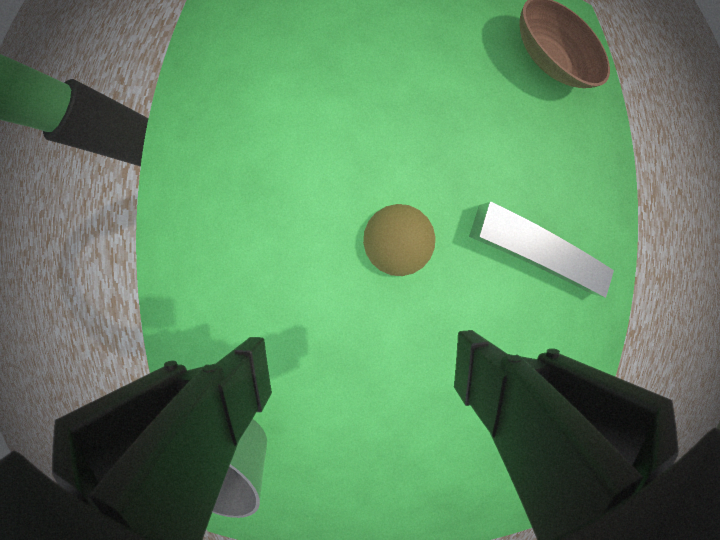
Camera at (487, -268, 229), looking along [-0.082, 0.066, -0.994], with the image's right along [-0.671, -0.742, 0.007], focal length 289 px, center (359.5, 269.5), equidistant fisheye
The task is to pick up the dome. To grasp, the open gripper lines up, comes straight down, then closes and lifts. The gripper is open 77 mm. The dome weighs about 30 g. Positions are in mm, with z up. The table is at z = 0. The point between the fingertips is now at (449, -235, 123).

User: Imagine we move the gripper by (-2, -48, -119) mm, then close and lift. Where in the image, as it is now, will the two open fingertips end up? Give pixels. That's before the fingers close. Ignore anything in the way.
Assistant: (358, 265) and (453, 262)

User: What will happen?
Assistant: It's held firmly, and lifts cleanly.
